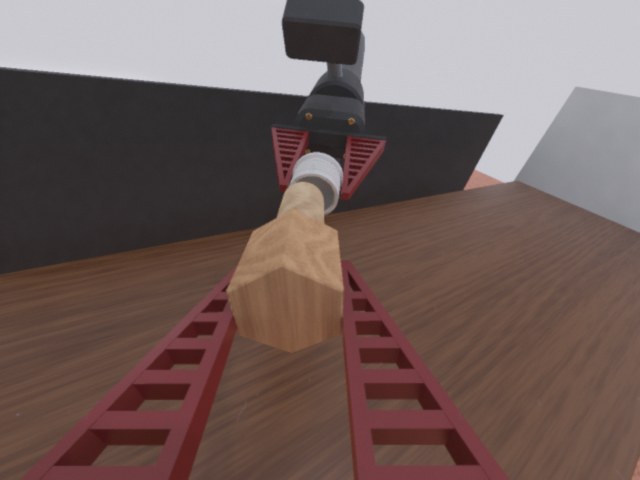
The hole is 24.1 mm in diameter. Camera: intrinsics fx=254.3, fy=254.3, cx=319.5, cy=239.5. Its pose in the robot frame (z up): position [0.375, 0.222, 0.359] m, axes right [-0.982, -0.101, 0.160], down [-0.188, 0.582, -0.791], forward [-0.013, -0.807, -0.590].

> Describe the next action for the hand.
Tilt the grasped peg's back end 4° left and 11° away from the camera, pivoting on its tip. Move the grasped peg 4 mm right and 2 mm towards the camera. Then slide it straight in.
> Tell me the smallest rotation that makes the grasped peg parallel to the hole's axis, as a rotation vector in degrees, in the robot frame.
[-11, -1, -5]
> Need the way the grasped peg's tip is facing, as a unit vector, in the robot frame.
[0.09, -0.99, -0.08]
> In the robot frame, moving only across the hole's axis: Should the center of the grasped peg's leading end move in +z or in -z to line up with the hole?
+z
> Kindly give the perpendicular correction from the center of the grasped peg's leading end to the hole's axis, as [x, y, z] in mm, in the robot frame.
[-4.5, 0.2, 1.3]
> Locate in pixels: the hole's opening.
(312, 196)
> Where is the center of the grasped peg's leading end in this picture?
(303, 201)
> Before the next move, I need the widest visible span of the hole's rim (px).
43
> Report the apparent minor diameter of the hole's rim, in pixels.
36
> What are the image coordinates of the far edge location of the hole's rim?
(308, 212)
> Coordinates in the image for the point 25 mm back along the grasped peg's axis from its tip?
(300, 223)
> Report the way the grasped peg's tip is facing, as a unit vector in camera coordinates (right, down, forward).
[0.00, -0.53, 0.85]
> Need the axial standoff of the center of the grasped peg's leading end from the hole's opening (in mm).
5
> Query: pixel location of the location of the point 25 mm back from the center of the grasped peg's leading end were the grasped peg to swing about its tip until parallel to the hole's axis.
(294, 230)
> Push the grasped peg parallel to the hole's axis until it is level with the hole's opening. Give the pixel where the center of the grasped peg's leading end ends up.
(304, 197)
